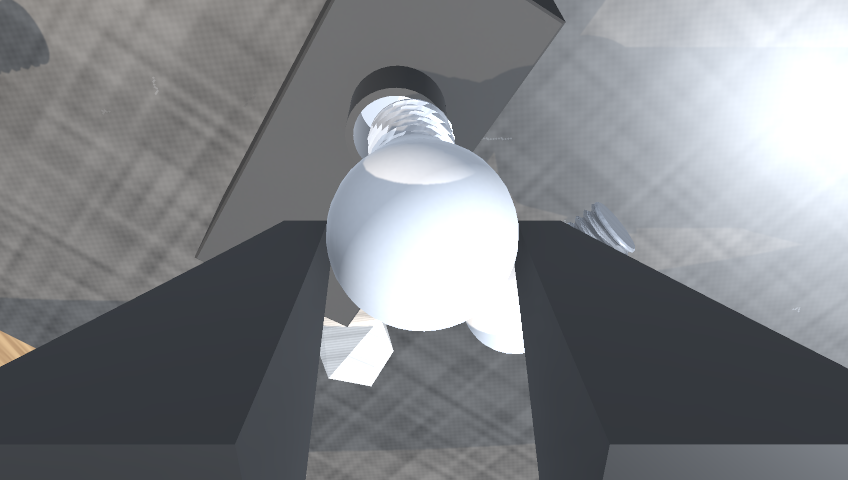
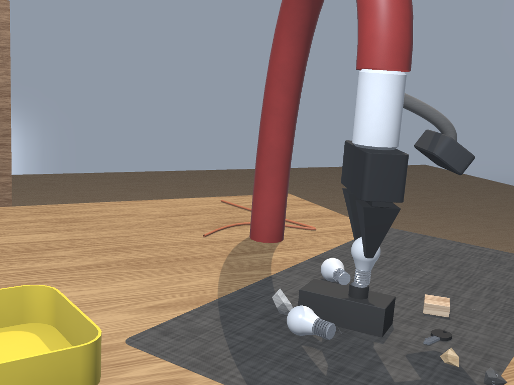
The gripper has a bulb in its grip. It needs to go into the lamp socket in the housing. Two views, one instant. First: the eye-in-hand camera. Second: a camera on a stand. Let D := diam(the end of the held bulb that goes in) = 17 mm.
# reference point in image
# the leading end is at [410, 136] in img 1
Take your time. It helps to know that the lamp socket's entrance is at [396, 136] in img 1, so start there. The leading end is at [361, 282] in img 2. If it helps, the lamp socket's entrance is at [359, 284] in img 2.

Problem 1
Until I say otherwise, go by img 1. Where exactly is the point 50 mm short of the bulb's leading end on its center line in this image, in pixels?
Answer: [429, 289]

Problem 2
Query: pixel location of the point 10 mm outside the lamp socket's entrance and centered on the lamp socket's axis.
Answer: [394, 158]

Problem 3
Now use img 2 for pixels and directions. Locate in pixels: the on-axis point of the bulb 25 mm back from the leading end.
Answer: [364, 260]

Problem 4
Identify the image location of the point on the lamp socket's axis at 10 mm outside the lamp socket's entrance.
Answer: [360, 275]

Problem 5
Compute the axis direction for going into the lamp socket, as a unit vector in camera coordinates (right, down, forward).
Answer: [-0.07, 0.98, 0.20]

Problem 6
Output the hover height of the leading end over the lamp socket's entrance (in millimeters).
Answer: 3.2 mm

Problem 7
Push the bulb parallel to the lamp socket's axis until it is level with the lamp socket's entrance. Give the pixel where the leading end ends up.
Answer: [361, 285]

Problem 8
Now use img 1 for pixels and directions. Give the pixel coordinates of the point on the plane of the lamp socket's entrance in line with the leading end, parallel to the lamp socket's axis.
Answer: [410, 129]

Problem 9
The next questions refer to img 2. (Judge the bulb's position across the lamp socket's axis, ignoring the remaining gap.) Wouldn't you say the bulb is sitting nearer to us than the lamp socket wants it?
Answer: Yes

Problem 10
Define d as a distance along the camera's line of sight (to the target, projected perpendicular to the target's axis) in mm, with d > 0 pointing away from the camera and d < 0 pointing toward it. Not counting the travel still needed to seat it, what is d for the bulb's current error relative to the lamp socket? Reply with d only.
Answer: -2.4

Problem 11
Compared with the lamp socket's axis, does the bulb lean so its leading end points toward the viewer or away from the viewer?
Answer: Away

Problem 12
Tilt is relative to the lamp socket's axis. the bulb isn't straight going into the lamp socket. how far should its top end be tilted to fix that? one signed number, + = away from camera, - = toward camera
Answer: +4°

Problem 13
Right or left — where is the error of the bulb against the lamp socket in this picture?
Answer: Right

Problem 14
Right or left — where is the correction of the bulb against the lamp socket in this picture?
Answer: Left

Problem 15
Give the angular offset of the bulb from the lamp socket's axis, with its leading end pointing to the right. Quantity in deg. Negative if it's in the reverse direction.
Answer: -1
